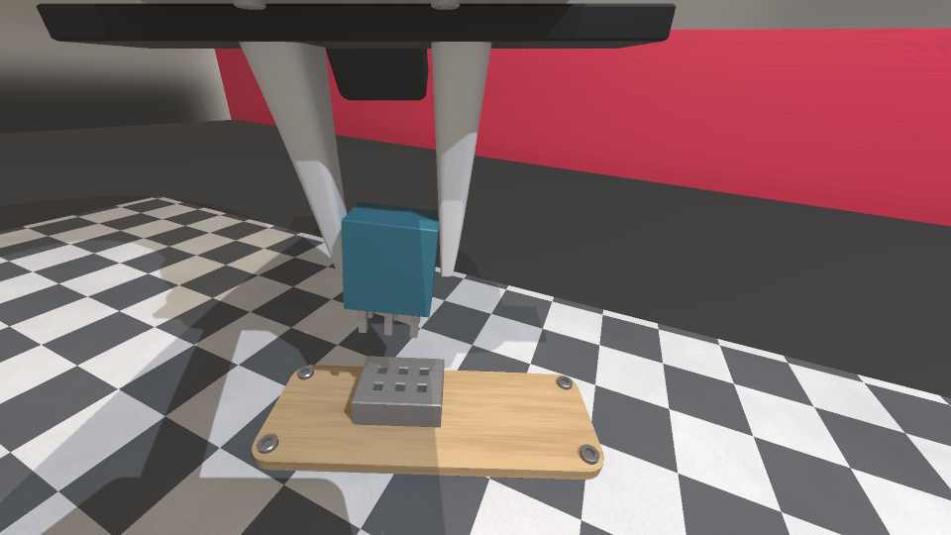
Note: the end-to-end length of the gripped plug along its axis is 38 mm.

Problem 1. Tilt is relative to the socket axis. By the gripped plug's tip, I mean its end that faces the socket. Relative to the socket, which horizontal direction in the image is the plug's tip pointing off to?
Left

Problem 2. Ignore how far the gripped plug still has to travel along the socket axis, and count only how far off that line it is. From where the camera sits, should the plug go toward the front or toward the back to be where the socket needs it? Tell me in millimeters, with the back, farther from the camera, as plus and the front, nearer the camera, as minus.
+3.1 mm

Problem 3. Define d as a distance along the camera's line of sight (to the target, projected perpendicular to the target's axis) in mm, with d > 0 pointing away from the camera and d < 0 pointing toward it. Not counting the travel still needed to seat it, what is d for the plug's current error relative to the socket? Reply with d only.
-3.1

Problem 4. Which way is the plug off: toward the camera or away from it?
Toward the camera, 3.1 mm.

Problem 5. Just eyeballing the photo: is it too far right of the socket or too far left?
It's too far left.

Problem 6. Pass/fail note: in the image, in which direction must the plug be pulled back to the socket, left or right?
Right
